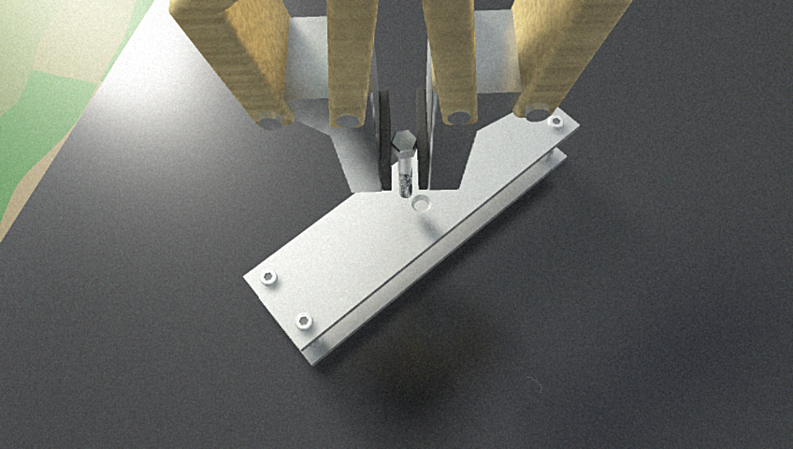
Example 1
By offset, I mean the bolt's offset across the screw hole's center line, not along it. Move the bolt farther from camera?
No

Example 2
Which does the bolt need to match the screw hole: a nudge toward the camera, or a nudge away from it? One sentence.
It needs a nudge toward the camera.

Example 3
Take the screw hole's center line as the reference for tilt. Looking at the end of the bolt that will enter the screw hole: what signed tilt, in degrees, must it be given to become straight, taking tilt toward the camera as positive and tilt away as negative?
3°

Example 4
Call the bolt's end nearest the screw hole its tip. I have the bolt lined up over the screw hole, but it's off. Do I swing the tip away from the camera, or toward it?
Toward the camera.

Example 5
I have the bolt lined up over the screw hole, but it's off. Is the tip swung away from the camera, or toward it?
Away from the camera.

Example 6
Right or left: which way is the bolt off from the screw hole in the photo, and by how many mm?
Left, 4.7 mm

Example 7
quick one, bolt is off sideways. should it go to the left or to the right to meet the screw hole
to the right
